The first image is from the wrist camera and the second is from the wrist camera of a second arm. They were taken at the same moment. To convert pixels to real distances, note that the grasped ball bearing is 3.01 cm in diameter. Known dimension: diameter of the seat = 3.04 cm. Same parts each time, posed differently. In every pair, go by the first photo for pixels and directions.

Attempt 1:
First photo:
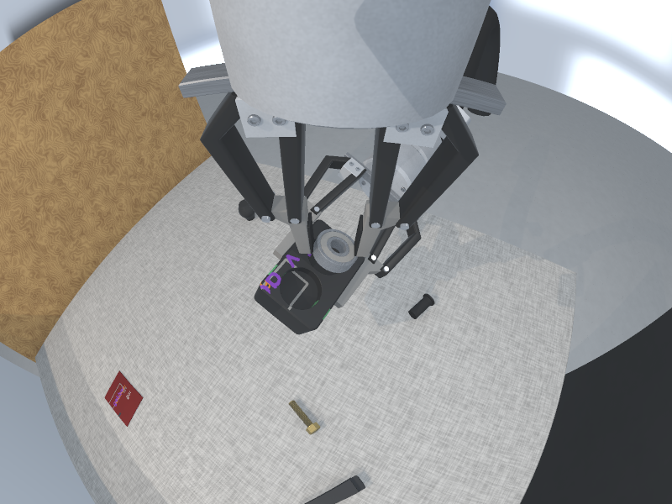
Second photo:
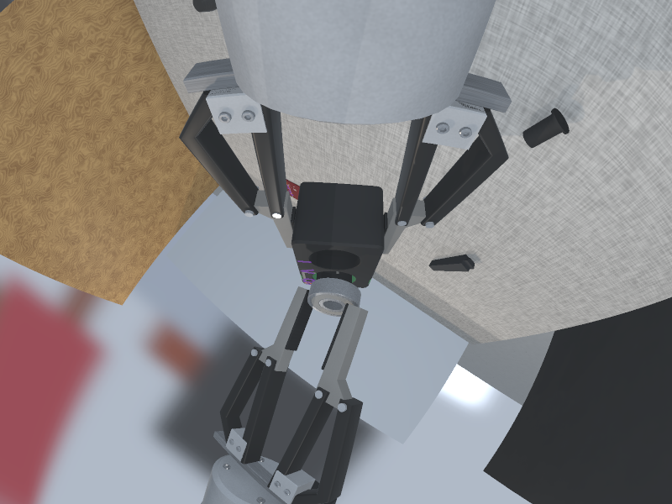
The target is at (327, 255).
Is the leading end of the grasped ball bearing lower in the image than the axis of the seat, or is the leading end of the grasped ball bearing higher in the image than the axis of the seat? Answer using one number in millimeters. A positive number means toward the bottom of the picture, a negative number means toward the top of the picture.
5.9

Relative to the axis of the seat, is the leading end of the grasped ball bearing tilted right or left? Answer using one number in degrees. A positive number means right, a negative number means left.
-2

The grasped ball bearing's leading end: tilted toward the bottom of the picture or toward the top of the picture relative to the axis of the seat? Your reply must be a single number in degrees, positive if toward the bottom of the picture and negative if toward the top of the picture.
15

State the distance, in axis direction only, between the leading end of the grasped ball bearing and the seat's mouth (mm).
17.1 mm

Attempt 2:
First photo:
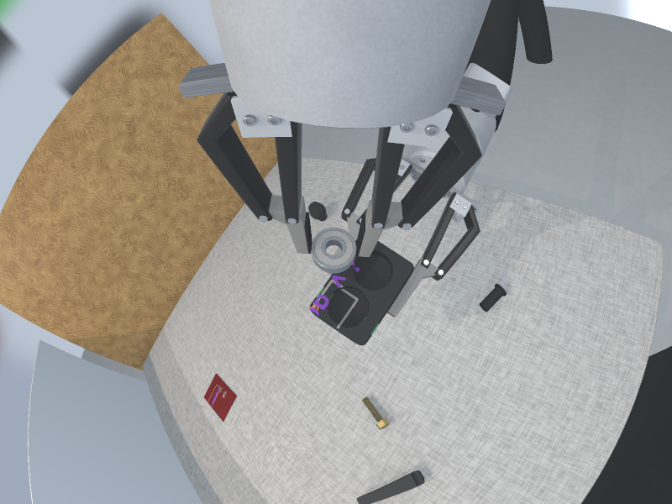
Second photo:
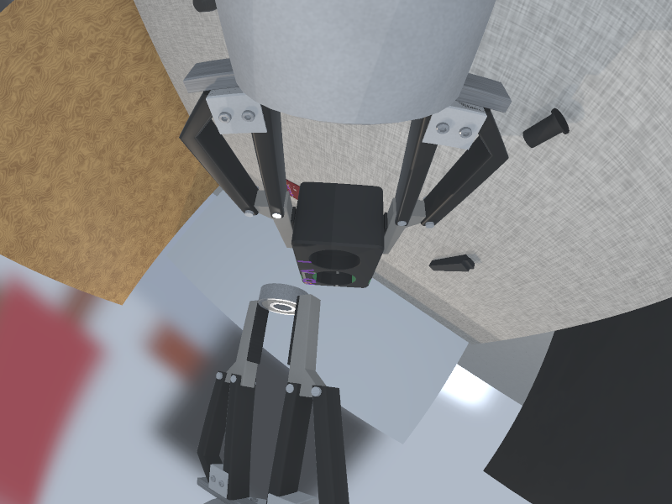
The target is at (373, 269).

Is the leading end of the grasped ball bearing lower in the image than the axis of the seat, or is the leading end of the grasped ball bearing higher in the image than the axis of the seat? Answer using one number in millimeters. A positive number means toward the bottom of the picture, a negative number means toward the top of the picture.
-7.7

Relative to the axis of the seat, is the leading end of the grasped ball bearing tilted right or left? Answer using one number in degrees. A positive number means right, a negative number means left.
-2

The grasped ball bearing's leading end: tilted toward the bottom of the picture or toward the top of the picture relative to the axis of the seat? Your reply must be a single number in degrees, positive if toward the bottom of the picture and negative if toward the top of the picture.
6

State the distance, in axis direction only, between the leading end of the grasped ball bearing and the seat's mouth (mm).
19.0 mm

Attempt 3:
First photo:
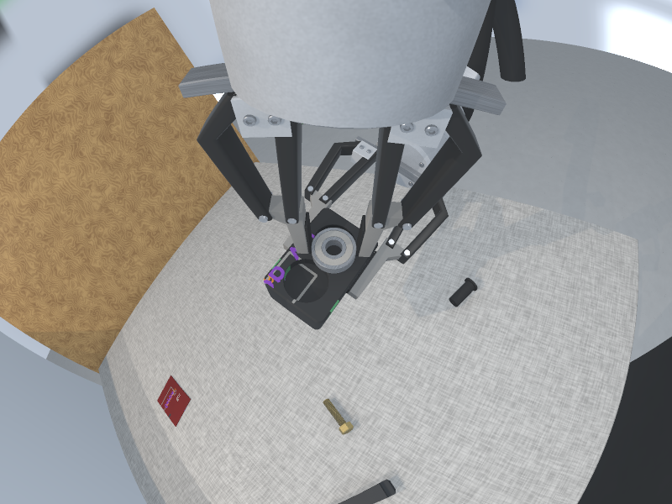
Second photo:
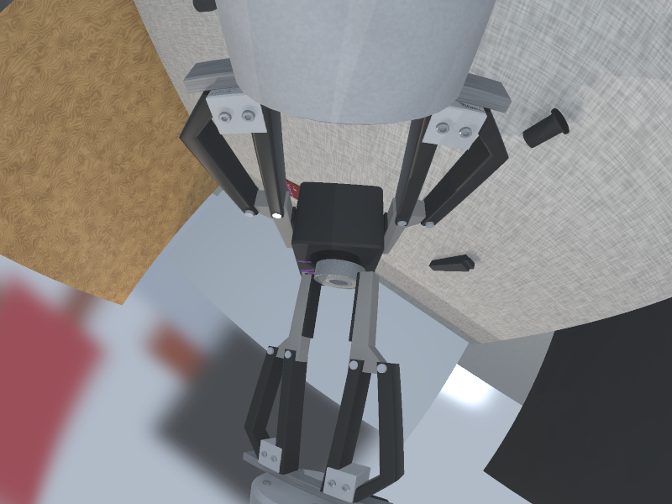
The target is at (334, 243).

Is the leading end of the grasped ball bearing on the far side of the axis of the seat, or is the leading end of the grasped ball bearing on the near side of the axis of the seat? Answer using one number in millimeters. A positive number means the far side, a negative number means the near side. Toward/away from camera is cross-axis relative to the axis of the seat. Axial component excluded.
-7.6

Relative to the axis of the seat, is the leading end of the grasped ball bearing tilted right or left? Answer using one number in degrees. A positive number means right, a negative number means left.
6

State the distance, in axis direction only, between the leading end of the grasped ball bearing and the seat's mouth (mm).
1.8 mm
